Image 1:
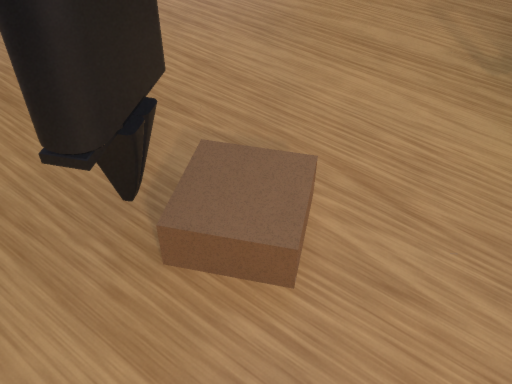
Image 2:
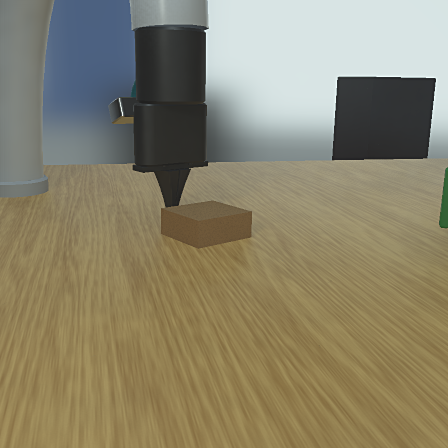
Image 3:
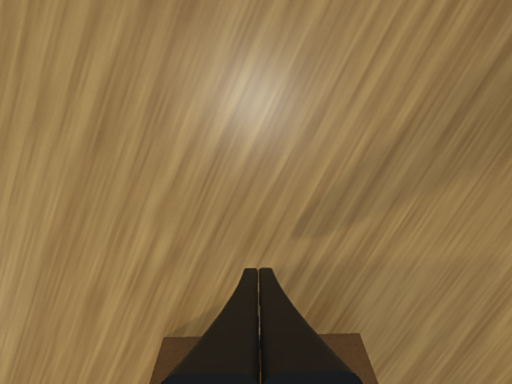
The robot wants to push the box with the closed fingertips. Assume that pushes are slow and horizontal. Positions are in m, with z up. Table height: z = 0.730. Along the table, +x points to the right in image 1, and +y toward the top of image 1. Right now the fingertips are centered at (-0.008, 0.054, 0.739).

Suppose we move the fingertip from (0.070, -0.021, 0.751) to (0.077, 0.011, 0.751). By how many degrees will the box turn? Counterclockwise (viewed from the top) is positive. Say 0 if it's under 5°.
11
